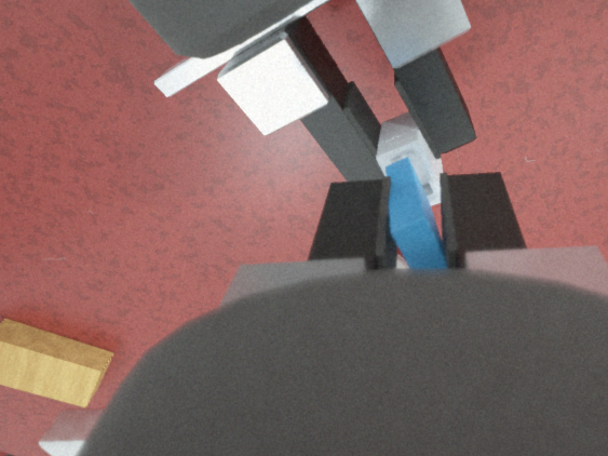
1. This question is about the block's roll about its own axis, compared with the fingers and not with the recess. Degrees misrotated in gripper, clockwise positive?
-19°

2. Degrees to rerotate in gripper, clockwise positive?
+19°

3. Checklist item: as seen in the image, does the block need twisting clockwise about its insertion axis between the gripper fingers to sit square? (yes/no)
Yes

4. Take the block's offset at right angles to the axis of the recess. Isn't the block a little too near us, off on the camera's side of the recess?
Yes

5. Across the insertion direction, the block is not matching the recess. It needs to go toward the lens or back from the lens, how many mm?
Back from the lens, 2.0 mm.

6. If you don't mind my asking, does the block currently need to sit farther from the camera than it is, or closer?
farther

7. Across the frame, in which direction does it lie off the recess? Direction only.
left

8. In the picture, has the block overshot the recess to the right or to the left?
It has overshot to the left.

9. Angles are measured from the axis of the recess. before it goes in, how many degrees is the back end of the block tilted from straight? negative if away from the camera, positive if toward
+11°

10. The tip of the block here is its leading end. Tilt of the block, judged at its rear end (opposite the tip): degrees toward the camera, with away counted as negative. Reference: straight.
11°

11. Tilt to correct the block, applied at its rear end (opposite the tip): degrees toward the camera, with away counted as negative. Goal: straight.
-11°

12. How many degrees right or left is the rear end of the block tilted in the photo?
5° right.
